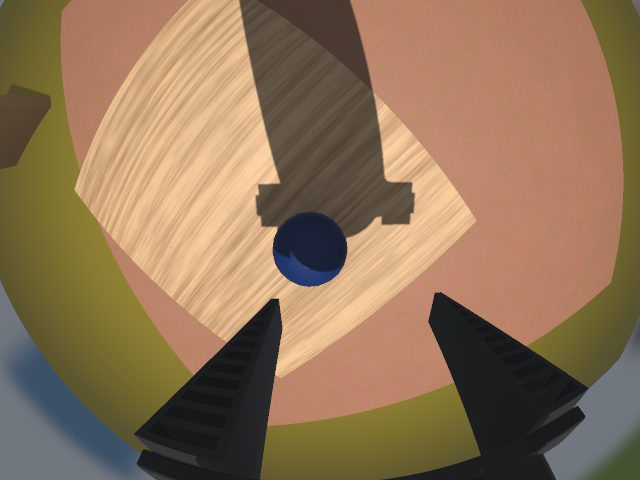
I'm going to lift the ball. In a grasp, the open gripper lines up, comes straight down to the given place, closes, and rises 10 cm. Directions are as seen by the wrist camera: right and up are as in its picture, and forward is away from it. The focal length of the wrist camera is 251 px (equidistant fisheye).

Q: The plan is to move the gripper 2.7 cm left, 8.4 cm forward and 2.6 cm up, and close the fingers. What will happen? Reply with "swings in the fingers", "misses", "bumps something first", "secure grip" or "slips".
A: secure grip

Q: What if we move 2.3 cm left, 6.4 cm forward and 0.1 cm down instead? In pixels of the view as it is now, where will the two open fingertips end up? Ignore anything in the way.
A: (262, 289) and (363, 288)

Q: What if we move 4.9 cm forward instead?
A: (292, 292) and (401, 288)

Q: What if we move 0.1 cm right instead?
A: (282, 314) and (432, 307)

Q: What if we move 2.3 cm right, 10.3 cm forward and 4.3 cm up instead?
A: (324, 229) and (406, 228)
